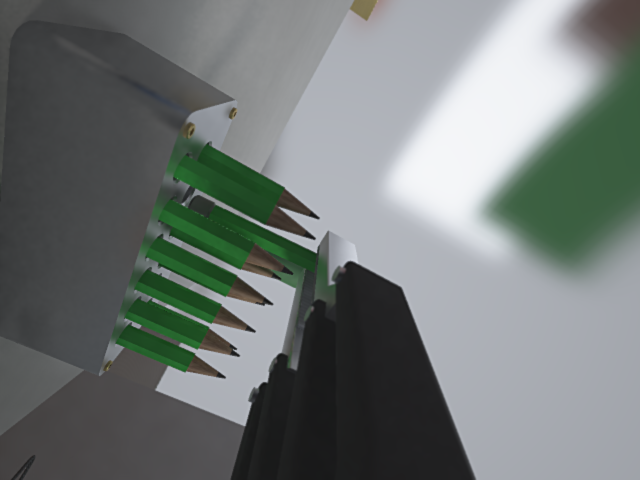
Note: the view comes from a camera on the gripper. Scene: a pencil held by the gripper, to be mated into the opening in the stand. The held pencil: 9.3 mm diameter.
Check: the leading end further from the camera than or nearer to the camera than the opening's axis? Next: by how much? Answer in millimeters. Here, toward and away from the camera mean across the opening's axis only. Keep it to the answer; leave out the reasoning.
1.2 mm further
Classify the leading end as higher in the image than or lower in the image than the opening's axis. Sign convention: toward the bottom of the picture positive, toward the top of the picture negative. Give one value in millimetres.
3.4
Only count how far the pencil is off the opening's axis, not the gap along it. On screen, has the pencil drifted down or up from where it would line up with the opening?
Down
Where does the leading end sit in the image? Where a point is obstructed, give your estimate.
[191, 203]
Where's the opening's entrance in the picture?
[189, 193]
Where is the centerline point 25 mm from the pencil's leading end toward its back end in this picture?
[247, 230]
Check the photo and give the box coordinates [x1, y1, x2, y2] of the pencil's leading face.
[187, 195, 196, 211]
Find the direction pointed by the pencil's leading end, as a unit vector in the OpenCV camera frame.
[-0.89, -0.43, -0.16]
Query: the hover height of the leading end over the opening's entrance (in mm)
2.4
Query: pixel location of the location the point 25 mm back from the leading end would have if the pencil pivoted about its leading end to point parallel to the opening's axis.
[246, 232]
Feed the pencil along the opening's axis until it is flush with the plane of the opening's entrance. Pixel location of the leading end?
[186, 200]
